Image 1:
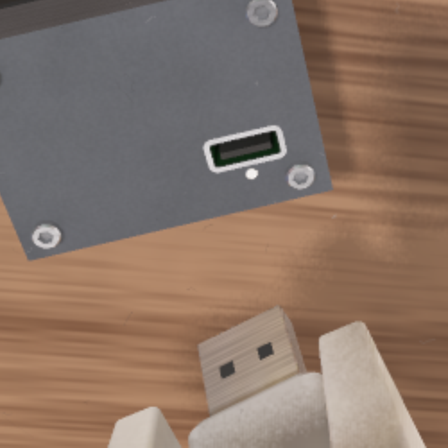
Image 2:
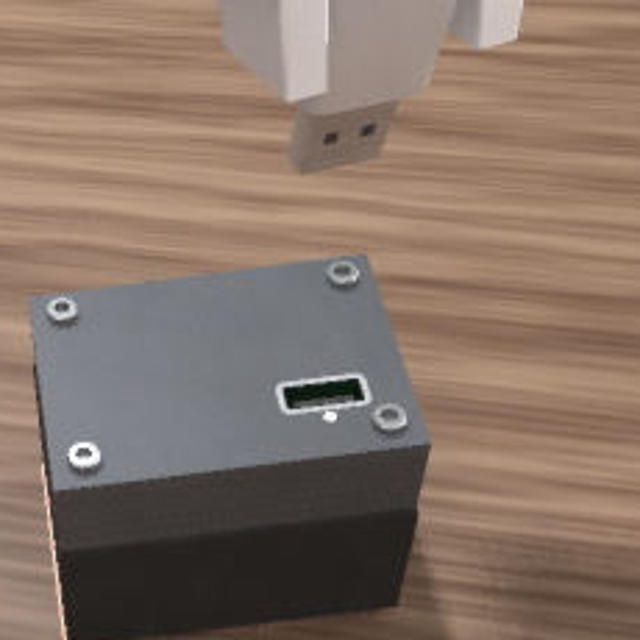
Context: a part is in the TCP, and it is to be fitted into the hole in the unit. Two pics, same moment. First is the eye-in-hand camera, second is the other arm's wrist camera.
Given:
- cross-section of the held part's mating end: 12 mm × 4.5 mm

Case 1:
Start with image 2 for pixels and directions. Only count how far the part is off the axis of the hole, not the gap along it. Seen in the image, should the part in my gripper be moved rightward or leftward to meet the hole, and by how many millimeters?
Rightward, 2.9 mm

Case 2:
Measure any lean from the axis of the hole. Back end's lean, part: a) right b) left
a

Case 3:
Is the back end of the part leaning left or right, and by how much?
Right, 8°

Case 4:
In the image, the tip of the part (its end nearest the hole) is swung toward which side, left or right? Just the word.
left

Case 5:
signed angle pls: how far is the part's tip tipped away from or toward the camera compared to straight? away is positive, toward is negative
+5°

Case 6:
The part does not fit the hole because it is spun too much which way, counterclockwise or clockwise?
counterclockwise
